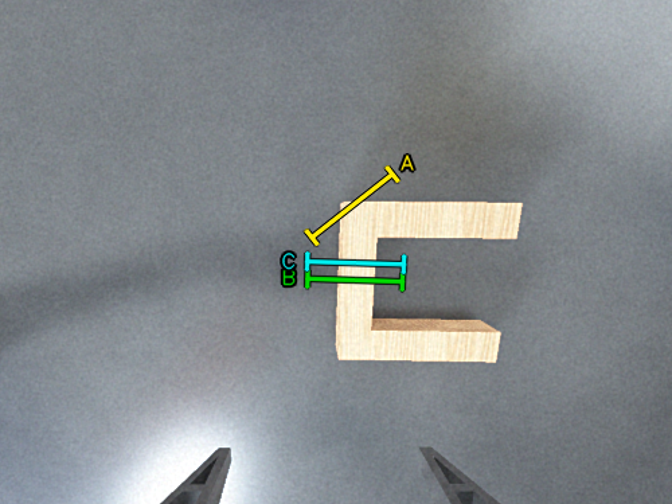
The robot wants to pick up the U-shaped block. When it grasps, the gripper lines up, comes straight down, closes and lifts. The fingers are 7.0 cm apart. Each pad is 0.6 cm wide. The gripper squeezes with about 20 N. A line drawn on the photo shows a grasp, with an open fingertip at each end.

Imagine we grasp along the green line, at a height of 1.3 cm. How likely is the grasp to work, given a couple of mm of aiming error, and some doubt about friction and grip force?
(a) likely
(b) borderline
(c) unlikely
a
